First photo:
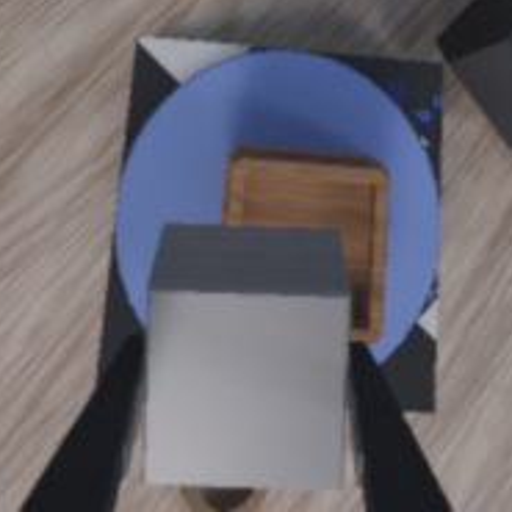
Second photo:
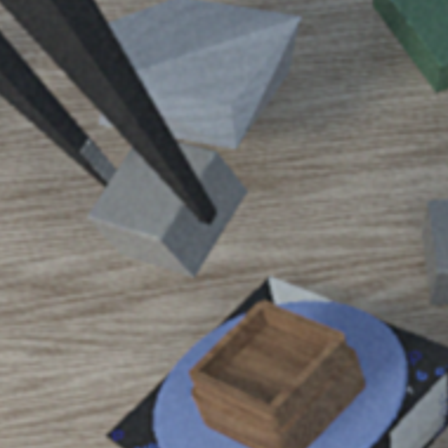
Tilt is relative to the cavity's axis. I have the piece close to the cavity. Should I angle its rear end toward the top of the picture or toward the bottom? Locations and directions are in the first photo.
Top
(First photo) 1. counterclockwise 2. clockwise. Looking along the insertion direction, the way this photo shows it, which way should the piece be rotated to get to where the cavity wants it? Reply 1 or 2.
2
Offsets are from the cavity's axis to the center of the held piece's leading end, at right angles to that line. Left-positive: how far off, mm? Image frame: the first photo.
15 mm
